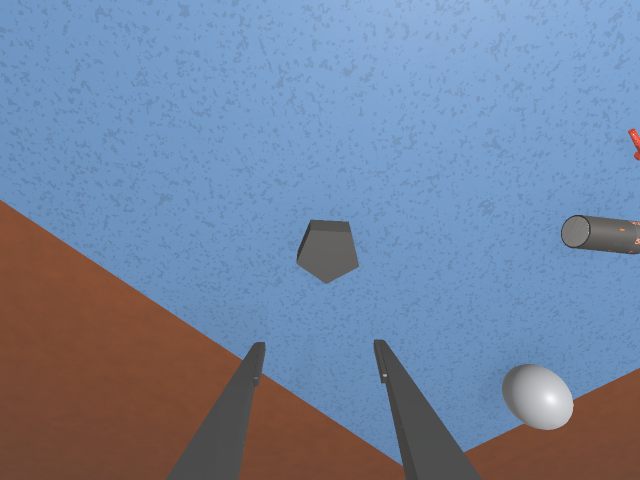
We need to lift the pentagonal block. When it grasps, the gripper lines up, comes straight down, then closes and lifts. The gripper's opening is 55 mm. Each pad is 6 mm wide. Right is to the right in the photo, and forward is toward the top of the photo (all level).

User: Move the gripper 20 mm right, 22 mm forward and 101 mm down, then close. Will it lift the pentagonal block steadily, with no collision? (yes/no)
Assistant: no

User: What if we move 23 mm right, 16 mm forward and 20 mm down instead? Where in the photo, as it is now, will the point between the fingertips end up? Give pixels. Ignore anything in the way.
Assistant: [360, 293]
